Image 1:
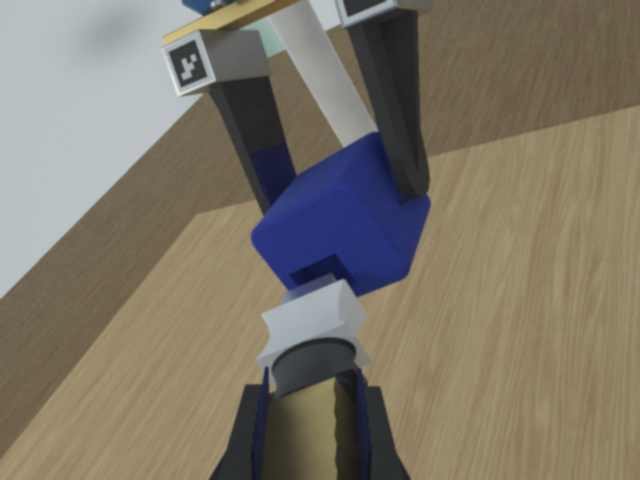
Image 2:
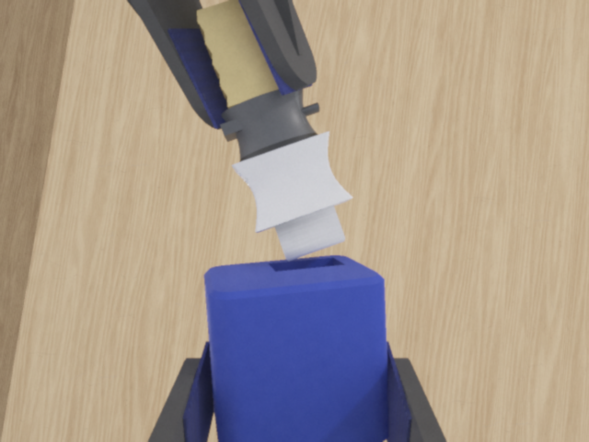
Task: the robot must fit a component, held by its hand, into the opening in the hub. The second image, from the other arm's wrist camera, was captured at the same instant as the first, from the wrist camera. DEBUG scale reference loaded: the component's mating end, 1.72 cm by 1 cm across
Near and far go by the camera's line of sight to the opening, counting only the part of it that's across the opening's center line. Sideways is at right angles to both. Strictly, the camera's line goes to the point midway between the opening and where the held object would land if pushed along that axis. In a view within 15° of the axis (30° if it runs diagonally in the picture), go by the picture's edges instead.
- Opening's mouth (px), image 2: (305, 264)

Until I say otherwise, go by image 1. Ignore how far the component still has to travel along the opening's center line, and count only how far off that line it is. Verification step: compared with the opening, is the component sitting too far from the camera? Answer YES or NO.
YES
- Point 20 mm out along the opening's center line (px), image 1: (300, 319)

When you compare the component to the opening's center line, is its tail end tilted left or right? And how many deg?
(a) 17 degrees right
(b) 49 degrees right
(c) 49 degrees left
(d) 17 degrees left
a

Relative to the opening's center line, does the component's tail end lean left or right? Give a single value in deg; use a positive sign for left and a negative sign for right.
-17

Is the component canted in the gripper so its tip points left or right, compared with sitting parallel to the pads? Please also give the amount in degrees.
0 degrees

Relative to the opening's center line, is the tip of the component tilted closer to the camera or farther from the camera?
Farther

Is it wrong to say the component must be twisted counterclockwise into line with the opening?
No
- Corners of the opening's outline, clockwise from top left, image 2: (268, 263), (333, 257), (345, 264), (275, 271)
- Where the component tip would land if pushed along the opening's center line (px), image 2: (315, 261)
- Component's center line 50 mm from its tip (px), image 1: (312, 424)
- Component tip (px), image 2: (315, 250)

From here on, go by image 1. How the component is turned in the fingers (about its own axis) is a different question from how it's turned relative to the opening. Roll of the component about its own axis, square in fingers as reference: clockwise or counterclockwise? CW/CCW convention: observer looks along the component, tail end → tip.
Counterclockwise
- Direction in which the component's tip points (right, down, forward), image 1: [0.00, -0.54, 0.84]
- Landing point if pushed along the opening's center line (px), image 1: (318, 287)
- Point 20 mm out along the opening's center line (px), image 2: (302, 192)
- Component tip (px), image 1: (314, 293)
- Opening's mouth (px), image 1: (322, 278)
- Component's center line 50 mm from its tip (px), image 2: (256, 85)
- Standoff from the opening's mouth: 3.1 mm
